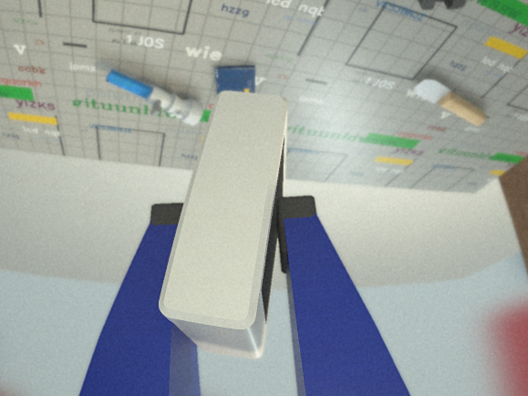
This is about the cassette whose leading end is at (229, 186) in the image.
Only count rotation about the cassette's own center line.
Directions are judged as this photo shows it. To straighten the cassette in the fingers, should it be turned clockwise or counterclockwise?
counterclockwise
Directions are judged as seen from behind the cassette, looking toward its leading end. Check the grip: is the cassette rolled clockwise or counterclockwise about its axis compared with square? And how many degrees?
counterclockwise, 12°
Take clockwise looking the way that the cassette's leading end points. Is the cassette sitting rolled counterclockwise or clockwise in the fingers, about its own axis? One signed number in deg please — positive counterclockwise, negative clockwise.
12
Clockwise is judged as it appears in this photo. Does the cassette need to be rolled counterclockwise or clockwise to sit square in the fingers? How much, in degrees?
counterclockwise, 12°
